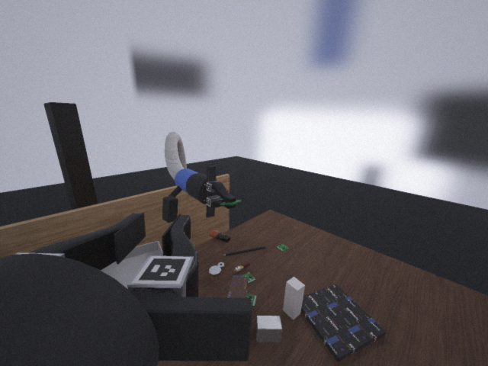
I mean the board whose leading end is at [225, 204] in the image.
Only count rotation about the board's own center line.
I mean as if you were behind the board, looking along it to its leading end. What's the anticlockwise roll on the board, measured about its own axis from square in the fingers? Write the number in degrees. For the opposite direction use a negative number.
-13
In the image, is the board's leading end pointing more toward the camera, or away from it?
Toward
